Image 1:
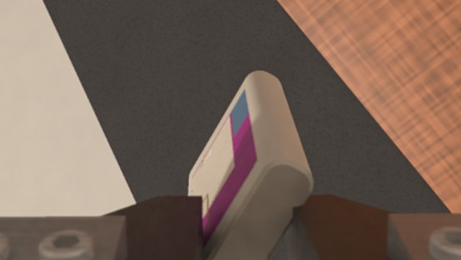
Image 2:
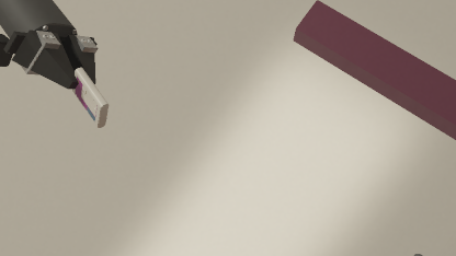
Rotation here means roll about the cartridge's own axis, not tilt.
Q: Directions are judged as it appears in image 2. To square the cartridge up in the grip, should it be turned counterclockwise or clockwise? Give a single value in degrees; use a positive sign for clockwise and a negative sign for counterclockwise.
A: 30
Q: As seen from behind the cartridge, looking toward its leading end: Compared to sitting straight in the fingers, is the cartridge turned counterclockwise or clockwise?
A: Clockwise
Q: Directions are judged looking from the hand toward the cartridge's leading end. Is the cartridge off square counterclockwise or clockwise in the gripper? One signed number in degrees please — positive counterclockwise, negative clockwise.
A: -30
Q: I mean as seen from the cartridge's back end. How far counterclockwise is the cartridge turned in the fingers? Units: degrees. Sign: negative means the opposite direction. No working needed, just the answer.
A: -30
